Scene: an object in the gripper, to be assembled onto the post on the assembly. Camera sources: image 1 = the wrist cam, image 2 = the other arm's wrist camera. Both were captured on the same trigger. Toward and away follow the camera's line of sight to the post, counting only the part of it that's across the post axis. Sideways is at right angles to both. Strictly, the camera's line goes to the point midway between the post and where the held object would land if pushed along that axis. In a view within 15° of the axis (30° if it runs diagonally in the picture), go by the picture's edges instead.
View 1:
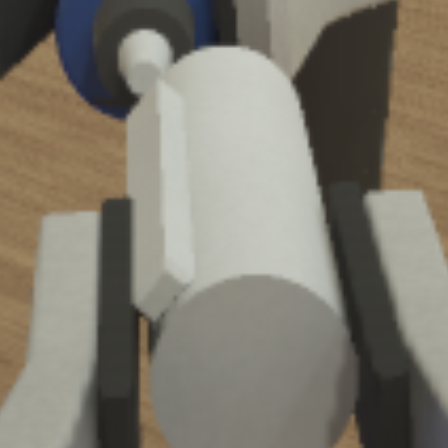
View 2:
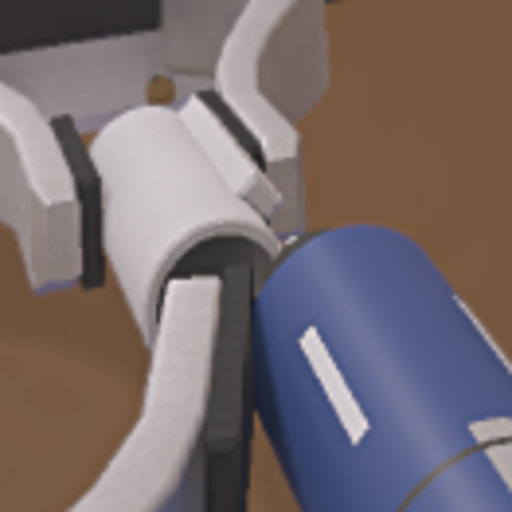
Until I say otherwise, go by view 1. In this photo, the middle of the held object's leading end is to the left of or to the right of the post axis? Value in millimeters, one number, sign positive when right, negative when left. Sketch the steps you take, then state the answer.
Leading end at (223, 123), post at (144, 78)
Gap along the axis ≈ 1.4 mm
Pushed straight on, it lands at (222, 117)
Its miss has a component of 74.7 px right
Scale that way ≈ 11.82 px/mm
Offset = 74.7 / 11.82 = 6.3 mm
Final answer: +6.3

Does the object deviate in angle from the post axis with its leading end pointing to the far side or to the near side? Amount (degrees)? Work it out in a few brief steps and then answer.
If it were straight, the object would be seen about 20° from end-on
It's seen about 26° from end-on
Its back end leans 26 - 20 = 6° to the far side, so its leading end points to the near side
Final answer: 6 degrees to the near side

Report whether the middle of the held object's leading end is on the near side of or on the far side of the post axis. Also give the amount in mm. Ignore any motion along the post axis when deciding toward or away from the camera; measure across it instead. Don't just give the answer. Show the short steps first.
View 1: leading end at (223, 123), post at (144, 78)
View 2: leading end at (220, 303), post at (297, 252)
Let g be the gap along the axis, d the offset away from view 1's camera, and s the offset to the right in view 1
s ≈ 6.3 mm
In view 1 it looks 3.6 mm out along the axis: 0.31 g + 0.95 d - 0.06 s = 3.6
In view 2 it looks 0.7 mm out along the axis: 0.52 g - 0.74 d + 0.42 s = 0.7
Solving: g = 1.5 mm, d = 3.7 mm
Final answer: 3.7 mm to the far side

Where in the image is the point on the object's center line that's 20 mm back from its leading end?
(239, 258)

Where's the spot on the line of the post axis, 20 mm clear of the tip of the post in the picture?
(145, 173)

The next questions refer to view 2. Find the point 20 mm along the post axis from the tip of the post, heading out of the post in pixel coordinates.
(238, 153)

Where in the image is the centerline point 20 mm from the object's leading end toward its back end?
(171, 218)

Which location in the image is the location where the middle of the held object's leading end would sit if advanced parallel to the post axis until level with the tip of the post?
(224, 311)
